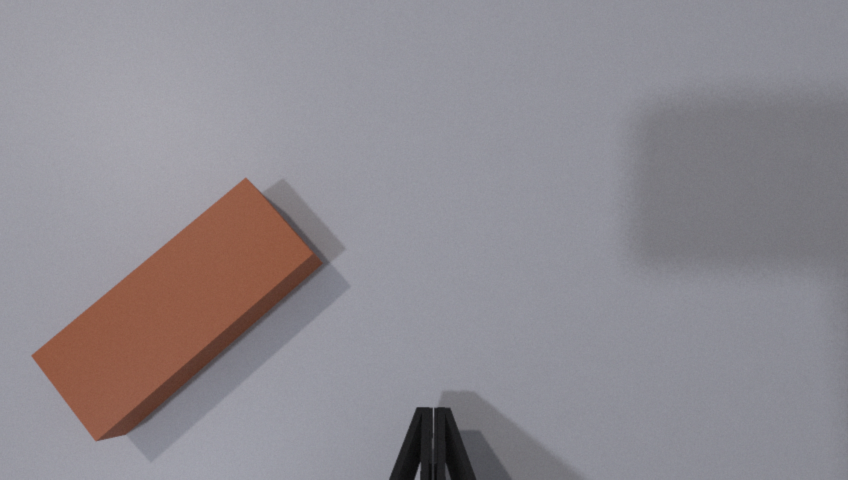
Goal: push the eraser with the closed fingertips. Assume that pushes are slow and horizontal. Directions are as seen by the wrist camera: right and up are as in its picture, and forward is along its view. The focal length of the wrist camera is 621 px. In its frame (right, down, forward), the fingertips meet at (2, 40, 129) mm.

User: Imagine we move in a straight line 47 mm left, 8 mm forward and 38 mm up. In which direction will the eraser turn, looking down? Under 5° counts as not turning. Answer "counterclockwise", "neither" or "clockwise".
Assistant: counterclockwise

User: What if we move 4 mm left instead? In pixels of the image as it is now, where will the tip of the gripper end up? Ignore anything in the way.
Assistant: (413, 429)
